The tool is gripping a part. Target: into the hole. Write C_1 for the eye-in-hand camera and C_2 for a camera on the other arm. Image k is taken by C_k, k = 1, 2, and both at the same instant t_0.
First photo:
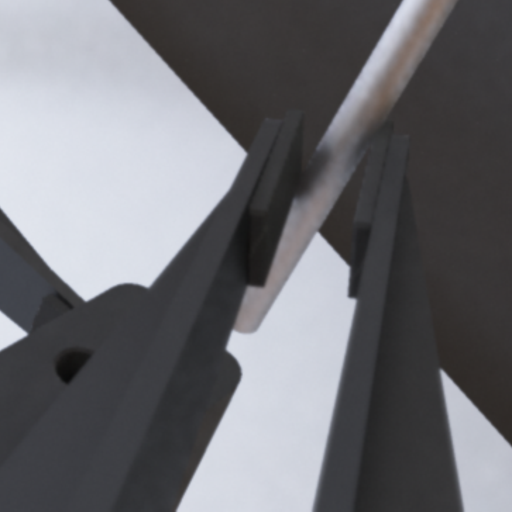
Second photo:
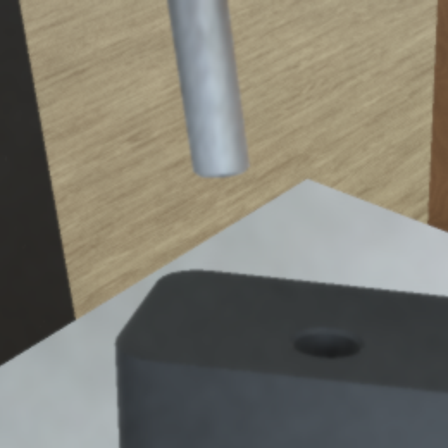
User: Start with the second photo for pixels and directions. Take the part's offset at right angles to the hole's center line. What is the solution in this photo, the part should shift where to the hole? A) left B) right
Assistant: B
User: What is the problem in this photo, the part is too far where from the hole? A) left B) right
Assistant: A
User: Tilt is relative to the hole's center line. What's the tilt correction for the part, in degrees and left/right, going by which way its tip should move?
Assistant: 8° left
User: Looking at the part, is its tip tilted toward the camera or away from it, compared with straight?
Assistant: toward
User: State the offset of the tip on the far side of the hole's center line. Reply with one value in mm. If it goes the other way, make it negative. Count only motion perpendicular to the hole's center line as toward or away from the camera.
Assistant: 14.7
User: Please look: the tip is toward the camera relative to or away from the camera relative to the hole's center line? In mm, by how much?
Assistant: Away, 14.7 mm
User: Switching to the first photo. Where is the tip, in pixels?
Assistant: (238,321)
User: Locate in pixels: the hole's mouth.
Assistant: (80,367)
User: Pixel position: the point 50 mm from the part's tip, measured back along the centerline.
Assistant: (418,20)
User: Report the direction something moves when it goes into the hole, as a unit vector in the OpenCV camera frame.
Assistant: [-0.42, 0.80, 0.44]
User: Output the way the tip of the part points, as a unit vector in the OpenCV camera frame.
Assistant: [-0.50, 0.81, 0.31]
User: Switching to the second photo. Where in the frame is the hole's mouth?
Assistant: (326,342)
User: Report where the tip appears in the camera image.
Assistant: (222,171)
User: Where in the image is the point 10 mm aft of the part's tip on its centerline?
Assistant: (207,69)
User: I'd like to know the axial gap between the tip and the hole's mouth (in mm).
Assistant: 11.9 mm
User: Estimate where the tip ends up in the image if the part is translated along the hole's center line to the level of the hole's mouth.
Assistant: (221,282)
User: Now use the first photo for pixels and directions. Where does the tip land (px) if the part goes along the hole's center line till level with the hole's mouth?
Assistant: (211,379)
